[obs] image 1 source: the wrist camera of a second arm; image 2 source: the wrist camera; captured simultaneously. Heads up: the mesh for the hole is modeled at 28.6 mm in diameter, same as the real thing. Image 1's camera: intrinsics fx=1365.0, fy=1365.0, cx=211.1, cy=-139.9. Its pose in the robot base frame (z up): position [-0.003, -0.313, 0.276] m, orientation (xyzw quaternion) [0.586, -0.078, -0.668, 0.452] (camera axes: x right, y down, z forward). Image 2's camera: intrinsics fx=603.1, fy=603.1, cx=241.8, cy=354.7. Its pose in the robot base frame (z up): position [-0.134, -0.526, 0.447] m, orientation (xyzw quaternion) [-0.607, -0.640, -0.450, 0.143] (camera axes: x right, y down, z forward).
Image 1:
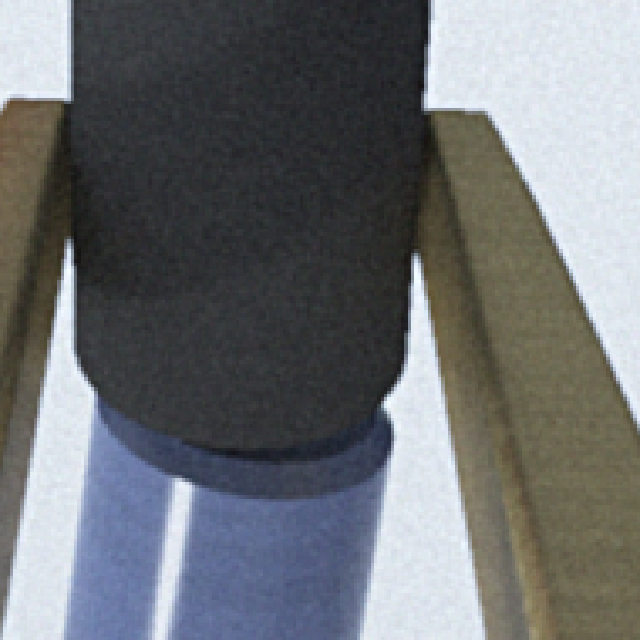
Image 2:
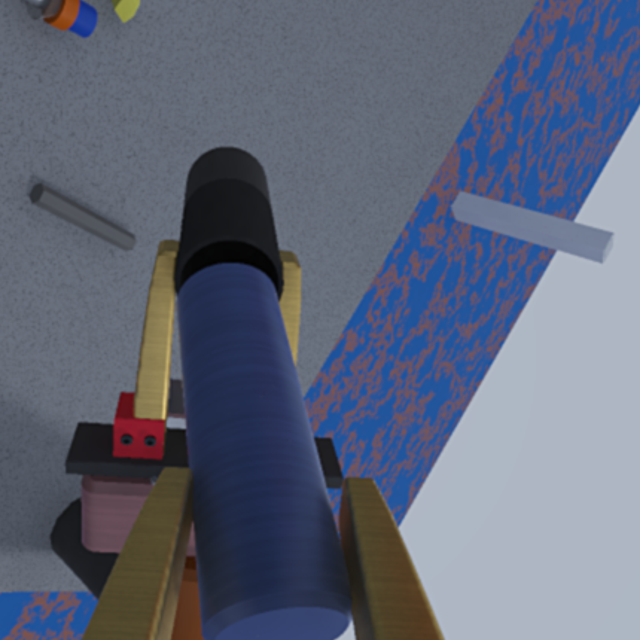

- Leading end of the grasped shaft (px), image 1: [247, 386]
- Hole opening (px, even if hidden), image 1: [240, 332]
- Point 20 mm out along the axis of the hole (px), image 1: [234, 508]
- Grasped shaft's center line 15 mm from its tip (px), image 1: [225, 532]
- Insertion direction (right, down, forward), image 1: [0.02, -0.96, -0.28]
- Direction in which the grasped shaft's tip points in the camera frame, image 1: [0.14, -0.98, -0.14]
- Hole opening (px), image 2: [229, 285]
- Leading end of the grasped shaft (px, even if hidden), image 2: [226, 299]
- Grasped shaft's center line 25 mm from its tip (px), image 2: [236, 362]
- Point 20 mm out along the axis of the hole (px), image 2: [230, 324]
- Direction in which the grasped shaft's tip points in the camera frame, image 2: [-0.13, -0.71, 0.69]
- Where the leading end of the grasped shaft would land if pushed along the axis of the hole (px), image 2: [225, 290]
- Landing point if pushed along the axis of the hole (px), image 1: [249, 345]

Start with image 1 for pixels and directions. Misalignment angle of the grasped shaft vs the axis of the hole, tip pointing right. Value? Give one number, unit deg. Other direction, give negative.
6

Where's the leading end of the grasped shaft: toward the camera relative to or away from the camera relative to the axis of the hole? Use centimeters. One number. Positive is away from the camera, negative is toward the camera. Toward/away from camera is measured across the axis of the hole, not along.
-0.2

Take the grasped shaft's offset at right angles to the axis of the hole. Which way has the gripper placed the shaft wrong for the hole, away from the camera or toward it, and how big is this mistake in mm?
Toward the camera, 2 mm.

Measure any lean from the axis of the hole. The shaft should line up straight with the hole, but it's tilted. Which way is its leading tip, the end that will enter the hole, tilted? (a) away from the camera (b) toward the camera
a

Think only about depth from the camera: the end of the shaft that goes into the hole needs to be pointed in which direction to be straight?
Toward the camera

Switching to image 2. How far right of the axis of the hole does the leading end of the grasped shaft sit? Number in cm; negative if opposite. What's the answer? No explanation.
-0.1

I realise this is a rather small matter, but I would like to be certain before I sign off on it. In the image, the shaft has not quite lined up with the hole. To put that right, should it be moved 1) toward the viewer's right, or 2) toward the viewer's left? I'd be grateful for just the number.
1

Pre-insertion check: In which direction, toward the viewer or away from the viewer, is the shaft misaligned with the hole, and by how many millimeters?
Away from the viewer, 2 mm

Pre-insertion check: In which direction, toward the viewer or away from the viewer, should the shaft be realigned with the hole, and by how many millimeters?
Toward the viewer, 2 mm
